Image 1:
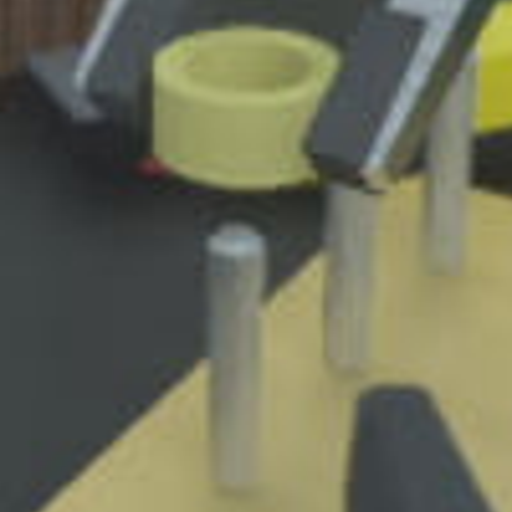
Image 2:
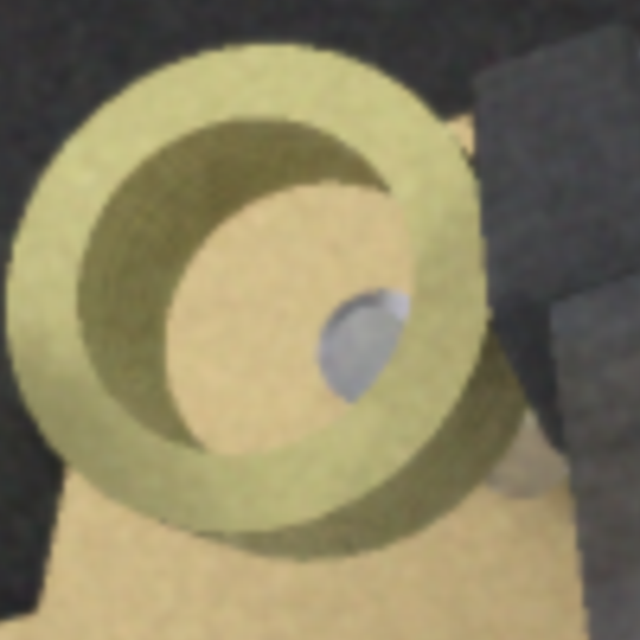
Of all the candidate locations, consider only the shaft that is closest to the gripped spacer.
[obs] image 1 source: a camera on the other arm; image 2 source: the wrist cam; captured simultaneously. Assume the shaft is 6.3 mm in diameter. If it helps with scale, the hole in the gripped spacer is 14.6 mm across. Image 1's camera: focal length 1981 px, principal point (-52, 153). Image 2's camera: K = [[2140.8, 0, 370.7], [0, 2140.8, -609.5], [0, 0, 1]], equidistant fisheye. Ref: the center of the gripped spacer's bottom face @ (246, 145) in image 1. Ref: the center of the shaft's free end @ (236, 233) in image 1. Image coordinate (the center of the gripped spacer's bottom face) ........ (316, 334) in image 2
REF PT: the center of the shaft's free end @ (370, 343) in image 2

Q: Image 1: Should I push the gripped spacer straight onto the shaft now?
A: Yes. It's lined up and straight, so push it straight on.
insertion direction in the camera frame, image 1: [0.05, 0.89, 0.44]
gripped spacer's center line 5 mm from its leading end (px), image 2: (280, 309)
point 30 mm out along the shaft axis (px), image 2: (140, 170)
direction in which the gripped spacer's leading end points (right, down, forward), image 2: [0.29, 0.59, 0.75]
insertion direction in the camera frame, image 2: [0.29, 0.60, 0.75]
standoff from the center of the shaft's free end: 10 mm
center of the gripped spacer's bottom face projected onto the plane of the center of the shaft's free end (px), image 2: (382, 380)
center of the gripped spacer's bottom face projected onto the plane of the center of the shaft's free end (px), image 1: (244, 226)
